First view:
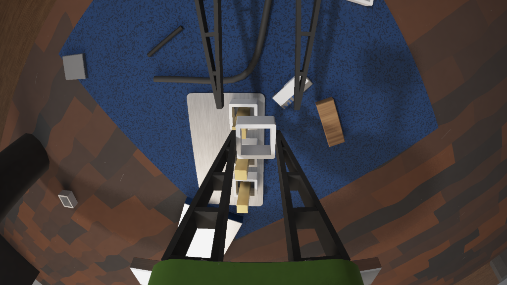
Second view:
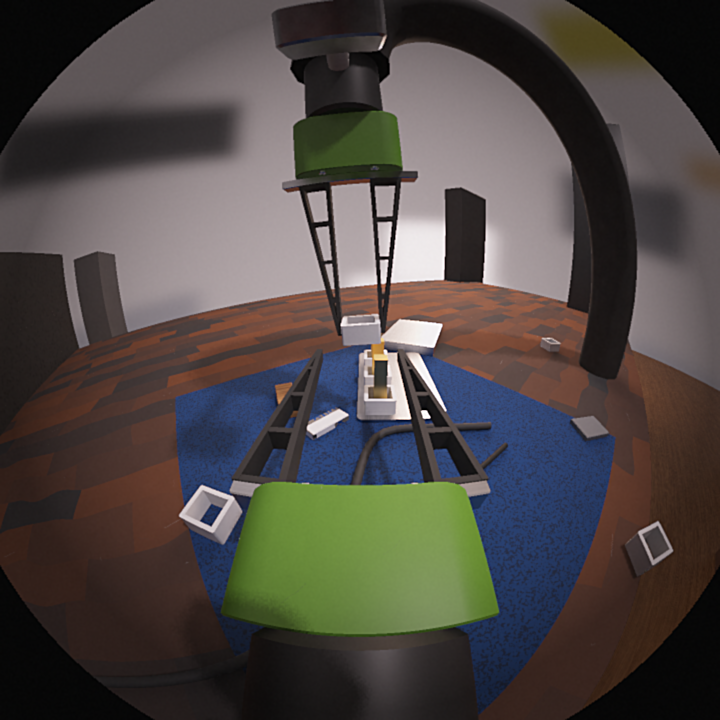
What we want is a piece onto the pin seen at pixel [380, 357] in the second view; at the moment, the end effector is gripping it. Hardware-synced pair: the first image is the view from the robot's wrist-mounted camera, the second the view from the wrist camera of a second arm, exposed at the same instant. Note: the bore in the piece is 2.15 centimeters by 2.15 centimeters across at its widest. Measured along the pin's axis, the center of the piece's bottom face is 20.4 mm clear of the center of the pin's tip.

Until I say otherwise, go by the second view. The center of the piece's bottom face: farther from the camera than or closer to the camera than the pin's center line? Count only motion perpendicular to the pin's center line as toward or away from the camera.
Closer
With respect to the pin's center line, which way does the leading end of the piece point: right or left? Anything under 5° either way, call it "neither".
neither
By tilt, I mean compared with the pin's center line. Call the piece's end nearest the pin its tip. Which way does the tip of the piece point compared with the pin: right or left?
Right
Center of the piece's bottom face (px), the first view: [255, 132]
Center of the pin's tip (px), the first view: [239, 133]
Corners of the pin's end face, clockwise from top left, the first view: [232, 126], [245, 127], [245, 139], [232, 138]
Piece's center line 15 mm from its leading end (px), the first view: [255, 142]
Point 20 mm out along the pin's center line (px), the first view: [236, 144]
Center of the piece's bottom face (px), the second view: [362, 338]
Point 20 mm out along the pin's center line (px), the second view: [381, 334]
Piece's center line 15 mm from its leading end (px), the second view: [360, 319]
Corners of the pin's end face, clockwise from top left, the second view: [373, 354], [387, 354], [388, 359], [374, 360]
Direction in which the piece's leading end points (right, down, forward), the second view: [0.07, 0.91, 0.40]
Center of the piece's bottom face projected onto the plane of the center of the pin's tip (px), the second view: [362, 362]
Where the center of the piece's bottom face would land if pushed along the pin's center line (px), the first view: [257, 121]
